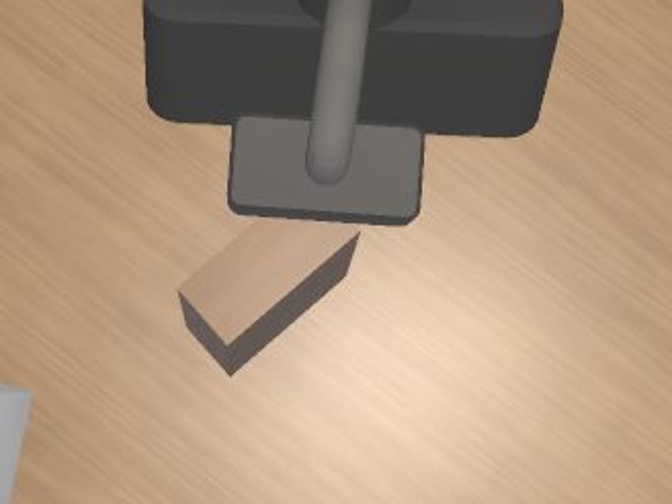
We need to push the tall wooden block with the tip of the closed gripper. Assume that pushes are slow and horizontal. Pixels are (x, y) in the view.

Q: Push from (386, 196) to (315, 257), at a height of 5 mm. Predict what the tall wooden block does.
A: It slides along with almost no turn.
